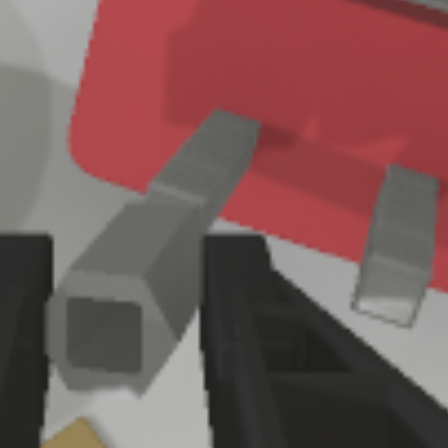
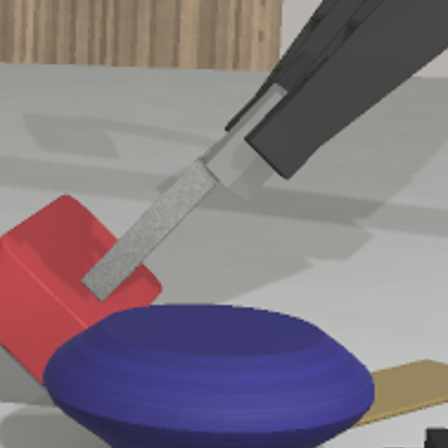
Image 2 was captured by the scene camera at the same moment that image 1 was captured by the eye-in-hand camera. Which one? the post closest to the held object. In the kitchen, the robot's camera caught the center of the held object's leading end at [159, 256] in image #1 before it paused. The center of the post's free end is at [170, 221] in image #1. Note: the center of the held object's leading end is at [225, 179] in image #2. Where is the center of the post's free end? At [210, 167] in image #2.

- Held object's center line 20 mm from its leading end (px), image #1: [126, 304]
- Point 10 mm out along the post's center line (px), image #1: [154, 241]
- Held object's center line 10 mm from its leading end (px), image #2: [248, 155]
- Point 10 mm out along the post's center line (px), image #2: [233, 143]
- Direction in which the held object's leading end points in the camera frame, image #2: [-0.68, 0.70, 0.24]
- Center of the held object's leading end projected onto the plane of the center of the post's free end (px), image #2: [224, 180]
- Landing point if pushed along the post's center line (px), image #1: [160, 255]
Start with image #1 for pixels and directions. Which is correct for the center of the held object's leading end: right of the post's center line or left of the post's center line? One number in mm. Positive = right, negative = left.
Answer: -1.4
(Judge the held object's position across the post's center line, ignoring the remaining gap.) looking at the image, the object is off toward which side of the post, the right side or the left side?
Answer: the left side
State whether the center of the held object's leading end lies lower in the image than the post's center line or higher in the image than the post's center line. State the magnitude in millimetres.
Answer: 5.6 mm lower
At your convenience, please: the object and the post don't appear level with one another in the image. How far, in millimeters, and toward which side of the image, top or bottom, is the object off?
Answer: Toward the bottom, 5.6 mm
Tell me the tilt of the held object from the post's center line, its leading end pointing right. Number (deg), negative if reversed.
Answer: 0
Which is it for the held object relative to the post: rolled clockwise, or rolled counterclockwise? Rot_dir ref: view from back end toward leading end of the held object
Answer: Counterclockwise
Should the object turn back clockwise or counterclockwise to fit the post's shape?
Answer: clockwise
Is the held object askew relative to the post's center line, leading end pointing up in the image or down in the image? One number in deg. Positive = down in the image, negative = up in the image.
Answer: 0
